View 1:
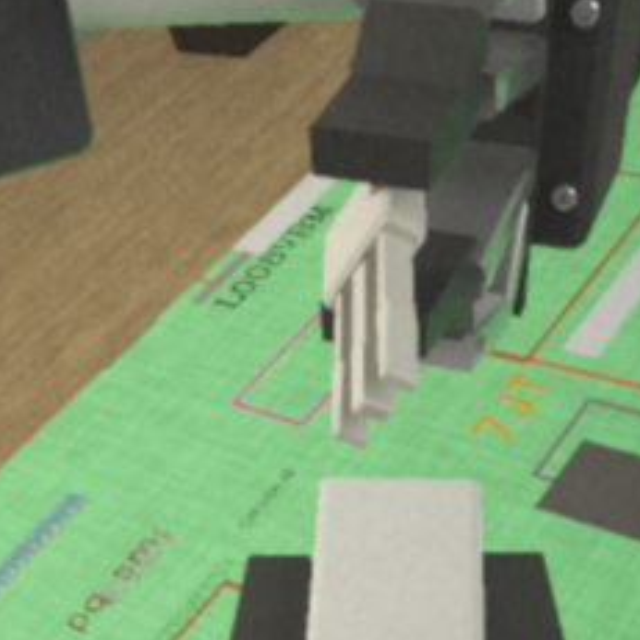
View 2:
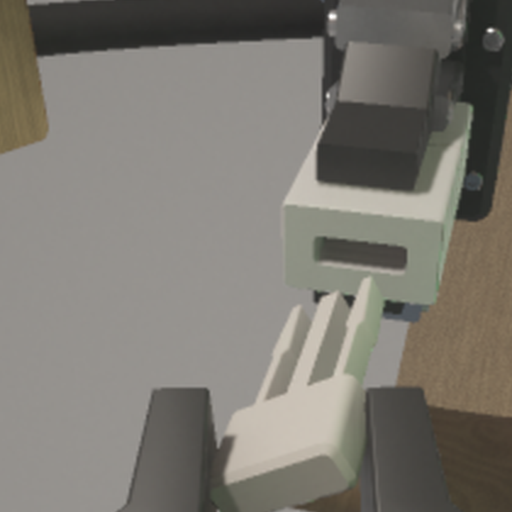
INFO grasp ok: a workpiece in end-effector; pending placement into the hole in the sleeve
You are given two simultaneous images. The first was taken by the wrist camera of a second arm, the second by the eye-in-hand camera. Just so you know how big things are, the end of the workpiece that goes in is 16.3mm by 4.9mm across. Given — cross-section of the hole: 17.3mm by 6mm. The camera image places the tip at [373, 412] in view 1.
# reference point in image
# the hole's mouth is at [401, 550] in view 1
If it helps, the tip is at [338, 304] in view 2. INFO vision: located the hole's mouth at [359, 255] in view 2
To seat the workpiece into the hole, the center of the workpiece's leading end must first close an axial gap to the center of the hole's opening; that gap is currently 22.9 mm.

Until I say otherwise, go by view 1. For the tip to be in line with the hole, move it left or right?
Right
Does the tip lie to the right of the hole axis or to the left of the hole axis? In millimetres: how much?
Left, 4.3 mm
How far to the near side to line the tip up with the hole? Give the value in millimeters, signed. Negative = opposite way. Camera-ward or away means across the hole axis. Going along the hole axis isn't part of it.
0.7
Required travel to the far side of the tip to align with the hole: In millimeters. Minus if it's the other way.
-0.7
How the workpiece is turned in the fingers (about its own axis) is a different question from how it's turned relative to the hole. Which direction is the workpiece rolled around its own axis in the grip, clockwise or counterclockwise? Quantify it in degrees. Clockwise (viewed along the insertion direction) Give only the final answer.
Counterclockwise, 30°
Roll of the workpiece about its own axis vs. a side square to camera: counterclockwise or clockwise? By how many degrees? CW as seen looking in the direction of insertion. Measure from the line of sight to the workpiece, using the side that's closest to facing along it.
Counterclockwise, 30°
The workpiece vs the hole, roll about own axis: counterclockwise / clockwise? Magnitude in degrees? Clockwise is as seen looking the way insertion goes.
Counterclockwise, 31°
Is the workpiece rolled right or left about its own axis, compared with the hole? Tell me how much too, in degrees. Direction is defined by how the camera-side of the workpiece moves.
Right, 31°
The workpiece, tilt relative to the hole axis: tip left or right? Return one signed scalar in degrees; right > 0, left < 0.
2
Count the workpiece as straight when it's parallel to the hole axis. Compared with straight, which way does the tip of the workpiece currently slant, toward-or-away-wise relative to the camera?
Toward the camera
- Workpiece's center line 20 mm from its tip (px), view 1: [373, 311]
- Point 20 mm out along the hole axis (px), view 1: [404, 427]
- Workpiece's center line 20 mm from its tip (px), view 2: [314, 375]
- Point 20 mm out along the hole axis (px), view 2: [338, 316]
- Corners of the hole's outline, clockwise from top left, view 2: [313, 235], [408, 246], [405, 275], [313, 263]
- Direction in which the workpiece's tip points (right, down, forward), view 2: [0.20, -0.62, 0.76]
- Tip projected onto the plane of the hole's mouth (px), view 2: [363, 234]
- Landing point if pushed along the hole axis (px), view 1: [366, 552]
